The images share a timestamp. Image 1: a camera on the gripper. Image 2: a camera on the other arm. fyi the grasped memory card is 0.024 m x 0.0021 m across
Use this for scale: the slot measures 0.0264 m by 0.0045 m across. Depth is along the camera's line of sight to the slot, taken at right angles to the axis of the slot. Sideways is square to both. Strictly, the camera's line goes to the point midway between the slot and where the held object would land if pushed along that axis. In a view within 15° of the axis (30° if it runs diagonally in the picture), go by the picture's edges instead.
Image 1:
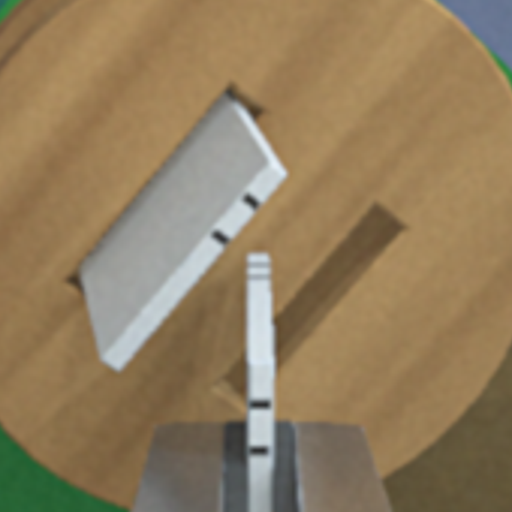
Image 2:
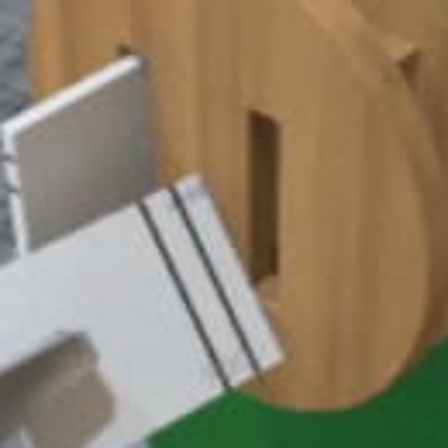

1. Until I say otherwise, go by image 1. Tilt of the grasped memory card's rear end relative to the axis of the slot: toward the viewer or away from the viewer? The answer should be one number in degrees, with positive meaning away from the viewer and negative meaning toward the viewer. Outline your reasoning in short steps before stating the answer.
Leading end at x=257, y=361
30 mm back along its center line: x=259, y=481
If it were straight, that would be at x=321, y=504
The difference has a component of 44.7 px toward the viewer
At about 9.48 px/mm, that's 44.7 / 9.48 = 4.7 mm
Its rear end leans asin(4.7 / 30) = 9° that way, so its leading end points away from the viewer
Answer: -9
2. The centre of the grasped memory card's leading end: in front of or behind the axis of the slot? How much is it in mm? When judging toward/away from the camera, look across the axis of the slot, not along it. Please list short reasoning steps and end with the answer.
Image 1: leading end at x=257, y=361, slot at x=309, y=309
Image 2: leading end at x=238, y=267, slot at x=261, y=213
Let g be the gap along the axis, d the offset away from image 1's camera, and s the offset to the right in image 1
s ≈ -7.5 mm
In image 1 it looks 2.1 mm out along the axis: 0.45 g + 0.89 d + 0.05 s = 2.1
In image 2 it looks 5.9 mm out along the axis: 0.8 g - 0.17 d - 0.57 s = 5.9
Solving: g = 2.4 mm, d = 1.6 mm
Answer: behind, 1.6 mm
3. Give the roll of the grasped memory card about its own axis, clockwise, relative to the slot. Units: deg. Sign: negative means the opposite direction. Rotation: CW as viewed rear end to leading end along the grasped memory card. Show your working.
Across its leading end, its midline runs from x=247, y=361 to x=267, y=361
Matched to the slot, that would run from x=250, y=355 to x=265, y=367
So it's rolled about 40° anticlockwise
Answer: -40
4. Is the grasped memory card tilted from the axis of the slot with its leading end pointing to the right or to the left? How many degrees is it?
right, 7°
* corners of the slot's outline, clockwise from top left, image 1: x=376, y=205, x=406, y=229, x=246, y=409, x=215, y=388
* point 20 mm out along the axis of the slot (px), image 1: x=356, y=391
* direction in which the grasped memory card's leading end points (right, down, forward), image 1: [-0.03, -0.37, 0.93]
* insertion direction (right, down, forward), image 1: [-0.22, -0.44, 0.87]
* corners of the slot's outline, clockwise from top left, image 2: x=247, y=109, x=277, y=124, x=275, y=308, x=247, y=292
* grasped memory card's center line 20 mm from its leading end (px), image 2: x=94, y=342
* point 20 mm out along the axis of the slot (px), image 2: x=138, y=297
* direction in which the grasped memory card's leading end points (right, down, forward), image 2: [0.80, -0.42, 0.42]
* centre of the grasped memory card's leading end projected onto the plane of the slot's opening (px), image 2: x=251, y=258
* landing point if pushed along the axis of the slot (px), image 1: x=253, y=352
